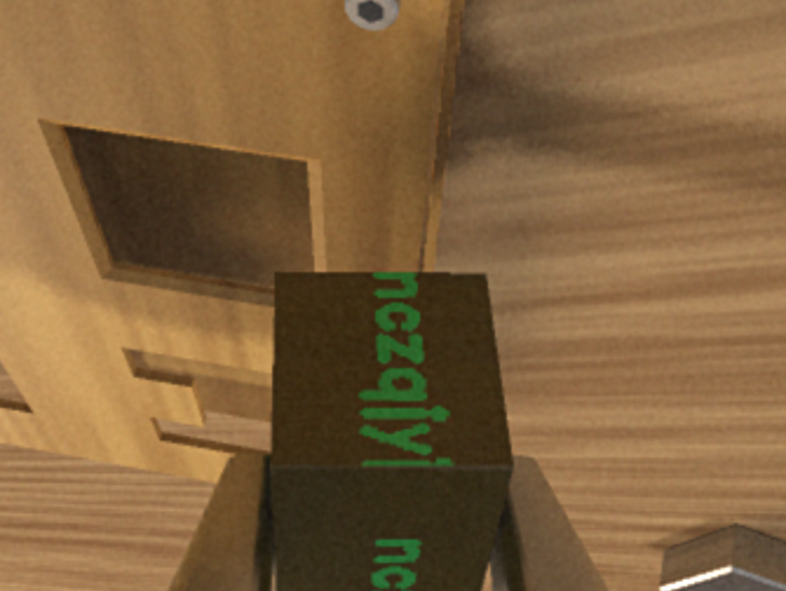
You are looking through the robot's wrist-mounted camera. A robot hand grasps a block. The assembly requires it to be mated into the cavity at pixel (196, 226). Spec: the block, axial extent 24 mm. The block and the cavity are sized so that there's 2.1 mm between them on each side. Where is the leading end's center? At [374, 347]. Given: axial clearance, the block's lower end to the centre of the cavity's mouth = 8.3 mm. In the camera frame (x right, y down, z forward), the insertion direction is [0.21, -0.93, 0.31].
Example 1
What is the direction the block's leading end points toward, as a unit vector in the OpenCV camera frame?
[0.00, -0.81, 0.58]

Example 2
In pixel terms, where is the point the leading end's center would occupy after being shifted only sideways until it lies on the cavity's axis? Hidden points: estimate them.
[176, 294]

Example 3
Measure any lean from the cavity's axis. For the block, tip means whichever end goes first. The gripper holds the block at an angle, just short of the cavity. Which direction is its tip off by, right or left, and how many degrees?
Left, 9 degrees

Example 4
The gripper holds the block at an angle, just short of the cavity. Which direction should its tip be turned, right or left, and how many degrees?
Right, 9 degrees

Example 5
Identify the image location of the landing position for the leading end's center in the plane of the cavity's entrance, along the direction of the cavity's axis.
[389, 278]

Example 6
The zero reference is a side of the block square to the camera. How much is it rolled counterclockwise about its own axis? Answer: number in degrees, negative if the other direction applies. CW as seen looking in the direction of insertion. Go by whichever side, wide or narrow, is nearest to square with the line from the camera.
-6

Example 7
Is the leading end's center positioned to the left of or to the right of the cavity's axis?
right

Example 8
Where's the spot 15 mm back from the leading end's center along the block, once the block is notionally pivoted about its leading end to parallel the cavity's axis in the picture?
[344, 479]

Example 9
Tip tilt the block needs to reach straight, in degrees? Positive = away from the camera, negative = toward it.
-19°

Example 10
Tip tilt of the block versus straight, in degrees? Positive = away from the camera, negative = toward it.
+19°
